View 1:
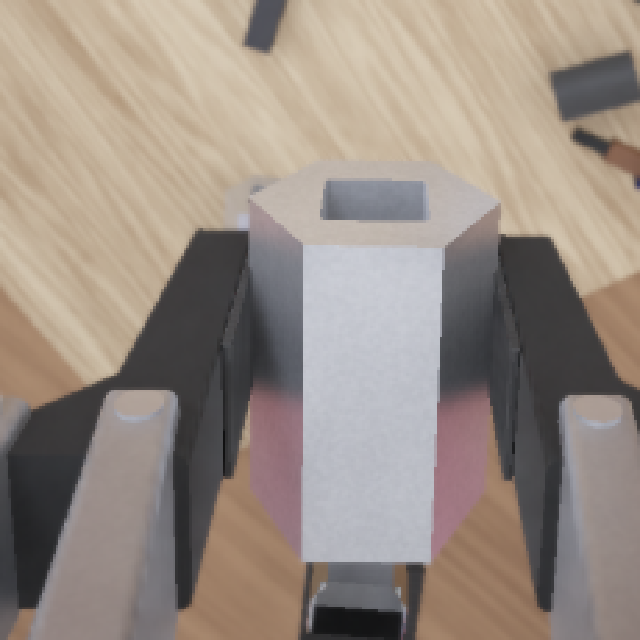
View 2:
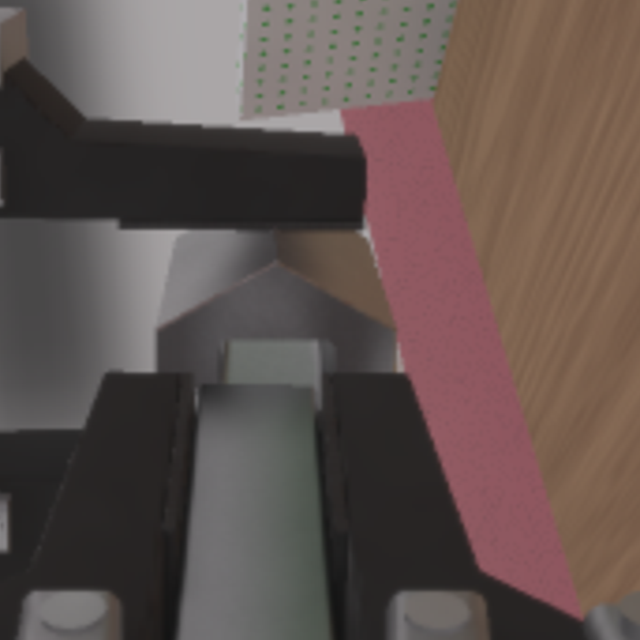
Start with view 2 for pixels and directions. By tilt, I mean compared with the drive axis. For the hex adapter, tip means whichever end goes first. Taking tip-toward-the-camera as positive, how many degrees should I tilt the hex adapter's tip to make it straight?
-5 degrees
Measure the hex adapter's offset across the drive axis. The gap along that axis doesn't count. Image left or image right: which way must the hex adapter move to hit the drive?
Image left
